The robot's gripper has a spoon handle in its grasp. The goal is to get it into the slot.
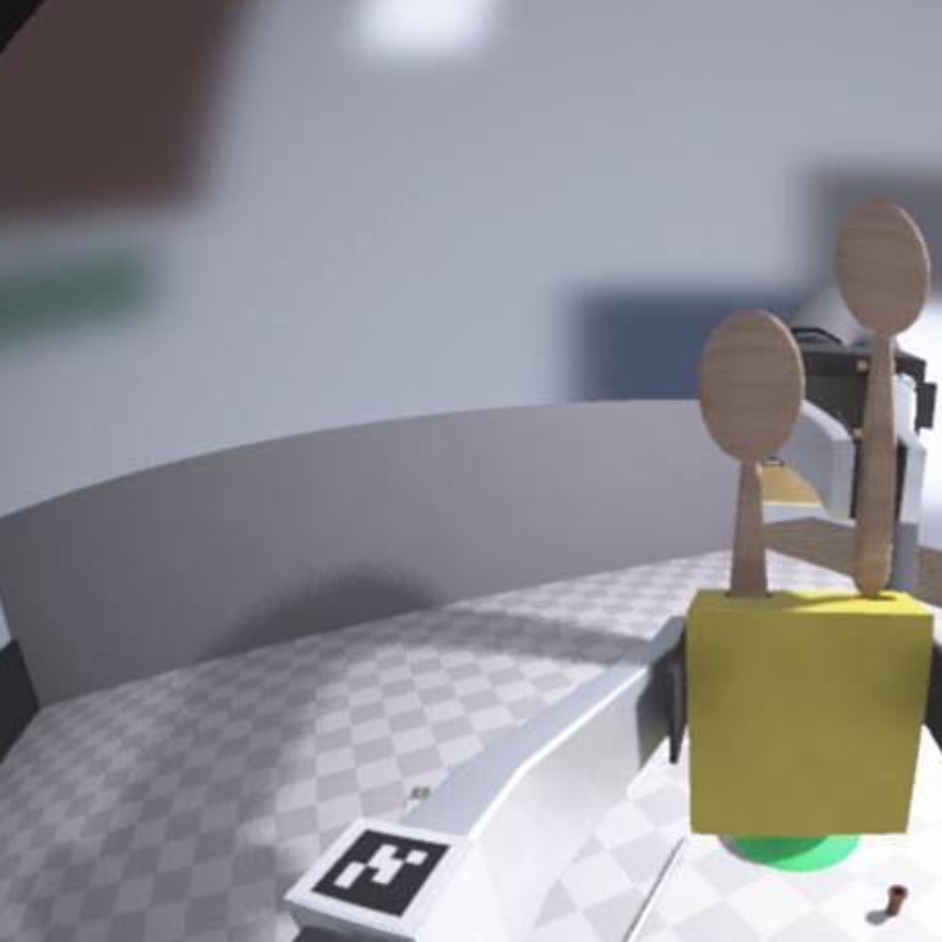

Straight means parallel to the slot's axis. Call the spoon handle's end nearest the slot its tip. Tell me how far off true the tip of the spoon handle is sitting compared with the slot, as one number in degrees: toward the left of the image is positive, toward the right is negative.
2°

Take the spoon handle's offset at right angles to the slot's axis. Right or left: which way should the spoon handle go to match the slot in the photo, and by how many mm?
Right, 2 mm

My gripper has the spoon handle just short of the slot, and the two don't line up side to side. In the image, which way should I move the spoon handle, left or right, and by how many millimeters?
Right, 2 mm

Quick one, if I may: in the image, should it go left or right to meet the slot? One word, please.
right
